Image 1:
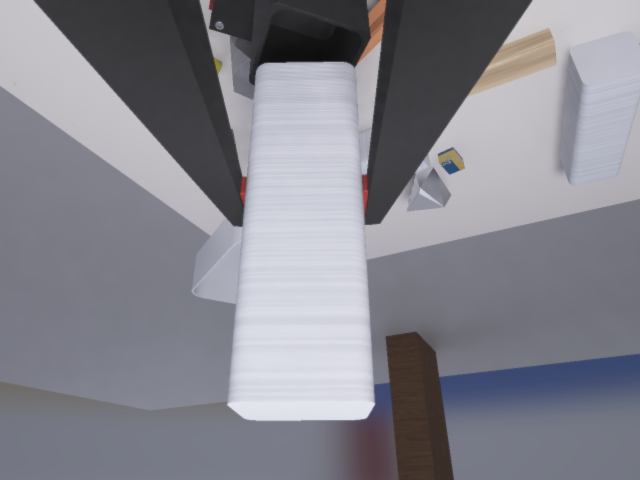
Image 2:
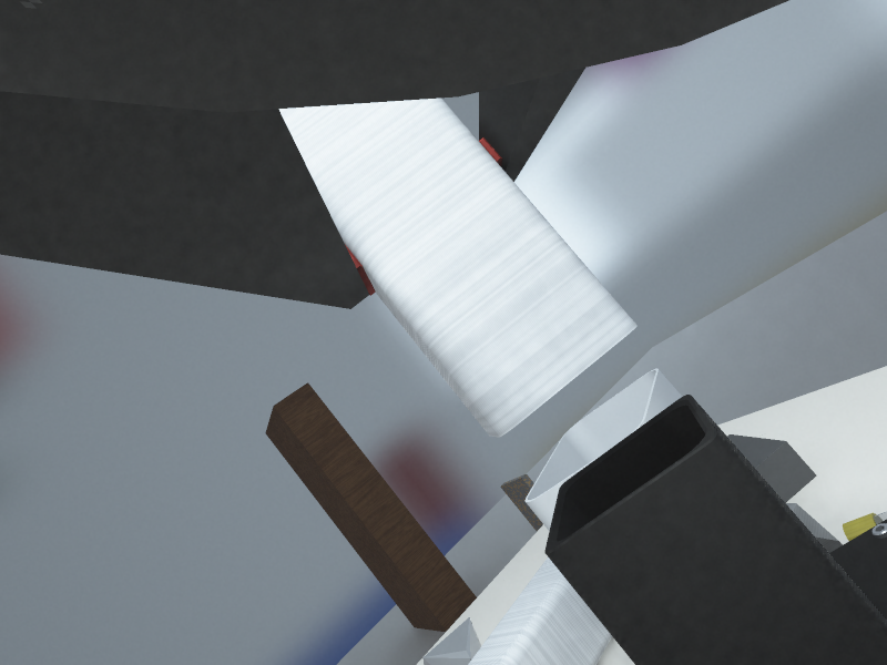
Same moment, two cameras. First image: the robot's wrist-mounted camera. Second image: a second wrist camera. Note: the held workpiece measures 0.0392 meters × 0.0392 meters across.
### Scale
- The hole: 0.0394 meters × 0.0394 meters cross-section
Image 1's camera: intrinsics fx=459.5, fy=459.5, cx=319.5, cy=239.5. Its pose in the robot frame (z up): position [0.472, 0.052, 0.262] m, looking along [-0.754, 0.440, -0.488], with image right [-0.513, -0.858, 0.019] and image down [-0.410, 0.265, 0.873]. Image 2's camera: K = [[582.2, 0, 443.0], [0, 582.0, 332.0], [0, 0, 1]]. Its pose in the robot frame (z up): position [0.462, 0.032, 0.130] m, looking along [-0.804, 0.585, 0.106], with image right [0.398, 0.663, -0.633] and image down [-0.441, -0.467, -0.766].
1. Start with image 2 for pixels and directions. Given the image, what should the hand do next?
Twist the held workpiece 21 degrees clockwise, as seen from its tail end. Then slide it straight in.
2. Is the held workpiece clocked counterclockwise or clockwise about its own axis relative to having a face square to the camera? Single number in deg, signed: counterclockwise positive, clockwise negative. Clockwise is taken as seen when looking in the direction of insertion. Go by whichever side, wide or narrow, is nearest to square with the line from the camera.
11
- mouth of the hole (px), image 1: [307, 60]
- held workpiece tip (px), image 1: [307, 100]
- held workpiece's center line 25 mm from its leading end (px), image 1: [306, 147]
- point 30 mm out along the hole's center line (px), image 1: [307, 110]
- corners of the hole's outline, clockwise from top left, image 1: [276, 7], [366, 37], [331, 103], [253, 81]
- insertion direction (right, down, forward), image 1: [-0.02, -0.87, 0.49]
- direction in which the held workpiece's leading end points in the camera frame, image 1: [0.00, -0.88, 0.47]
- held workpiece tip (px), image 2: [556, 385]
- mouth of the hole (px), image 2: [623, 465]
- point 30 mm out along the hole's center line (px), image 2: [541, 367]
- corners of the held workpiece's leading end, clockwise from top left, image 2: [487, 435], [596, 346], [644, 321], [501, 437]
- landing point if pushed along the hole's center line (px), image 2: [623, 464]
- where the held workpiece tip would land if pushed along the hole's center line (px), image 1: [306, 60]
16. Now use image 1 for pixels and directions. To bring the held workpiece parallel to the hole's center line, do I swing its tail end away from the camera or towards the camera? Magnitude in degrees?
1 degree towards
